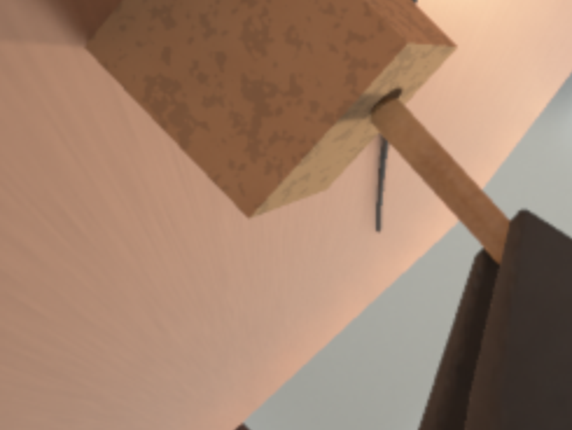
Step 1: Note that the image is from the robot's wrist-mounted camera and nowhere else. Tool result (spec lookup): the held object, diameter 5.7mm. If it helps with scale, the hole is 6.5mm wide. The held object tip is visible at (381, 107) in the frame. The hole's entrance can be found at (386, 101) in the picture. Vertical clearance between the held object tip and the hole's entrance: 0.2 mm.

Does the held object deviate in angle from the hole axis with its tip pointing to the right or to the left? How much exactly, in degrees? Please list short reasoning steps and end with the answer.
Tip at (381, 107)
20 mm back along its center line: (464, 197)
If it were straight, that would be at (468, 194)
The difference has a component of 4.8 px to the left
At about 6.59 px/mm, that's 4.8 / 6.59 = 0.7 mm
Its back end leans asin(0.7 / 20) = 2° that way, so its tip points to the right
Answer: 2° right

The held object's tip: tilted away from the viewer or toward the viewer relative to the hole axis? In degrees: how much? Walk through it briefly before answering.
If it were straight, the held object would be seen about 73° from end-on
It's seen about 72° from end-on
Its back end leans 73 - 72 = 1° toward the viewer, so its tip points away from the viewer
Answer: 1° away

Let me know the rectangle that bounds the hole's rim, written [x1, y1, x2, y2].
[370, 87, 403, 115]

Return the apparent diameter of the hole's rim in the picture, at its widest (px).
42

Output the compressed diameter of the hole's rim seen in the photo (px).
12

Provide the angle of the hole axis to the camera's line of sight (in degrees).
73

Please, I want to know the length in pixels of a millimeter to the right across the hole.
6.4

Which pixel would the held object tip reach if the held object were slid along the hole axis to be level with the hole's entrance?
(380, 106)

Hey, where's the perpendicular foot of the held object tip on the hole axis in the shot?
(387, 102)
